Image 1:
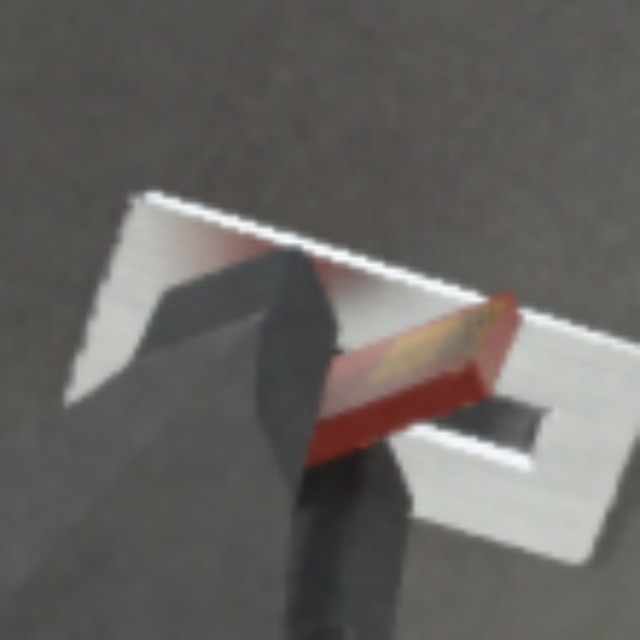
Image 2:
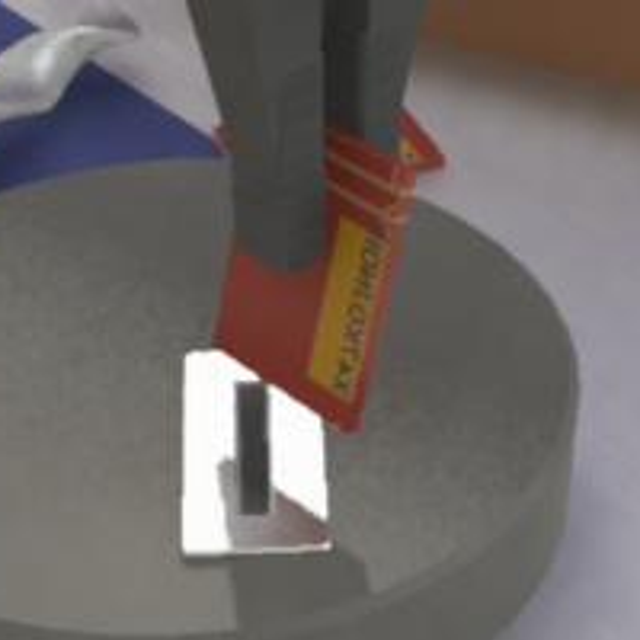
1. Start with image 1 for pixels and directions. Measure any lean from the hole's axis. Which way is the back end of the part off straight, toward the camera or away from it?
Toward the camera, by 15°.

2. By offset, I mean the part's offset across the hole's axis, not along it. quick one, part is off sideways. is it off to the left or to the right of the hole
to the left

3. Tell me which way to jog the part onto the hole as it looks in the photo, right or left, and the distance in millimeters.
Right, 1 millimeter

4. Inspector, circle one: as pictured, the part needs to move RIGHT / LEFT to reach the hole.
Right

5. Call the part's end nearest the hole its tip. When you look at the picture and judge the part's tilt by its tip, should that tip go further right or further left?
The tip should go further left.

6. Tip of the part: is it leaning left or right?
Right.

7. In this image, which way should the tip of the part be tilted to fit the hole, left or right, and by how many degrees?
Left, 6 degrees

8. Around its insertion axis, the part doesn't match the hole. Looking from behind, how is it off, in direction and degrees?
Counter-clockwise by 41°

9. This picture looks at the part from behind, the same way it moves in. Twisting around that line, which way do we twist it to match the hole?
Clockwise.

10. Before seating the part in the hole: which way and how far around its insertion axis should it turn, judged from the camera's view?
clockwise 41°

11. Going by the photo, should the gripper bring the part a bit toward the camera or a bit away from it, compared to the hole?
A bit away from the camera, 4 mm.
